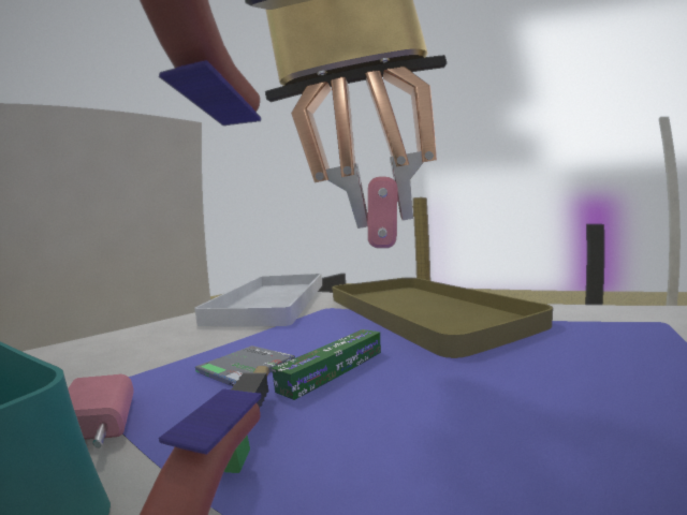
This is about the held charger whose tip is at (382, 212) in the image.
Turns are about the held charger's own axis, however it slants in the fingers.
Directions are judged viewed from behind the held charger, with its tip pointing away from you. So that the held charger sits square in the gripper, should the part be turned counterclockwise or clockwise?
clockwise
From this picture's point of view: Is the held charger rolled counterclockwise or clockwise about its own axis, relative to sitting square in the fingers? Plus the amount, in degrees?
11° clockwise
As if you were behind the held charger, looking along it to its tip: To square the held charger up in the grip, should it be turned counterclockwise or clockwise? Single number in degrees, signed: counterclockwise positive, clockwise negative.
-11
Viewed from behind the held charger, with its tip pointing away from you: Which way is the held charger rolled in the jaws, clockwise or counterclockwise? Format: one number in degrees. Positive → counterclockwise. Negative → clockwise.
11
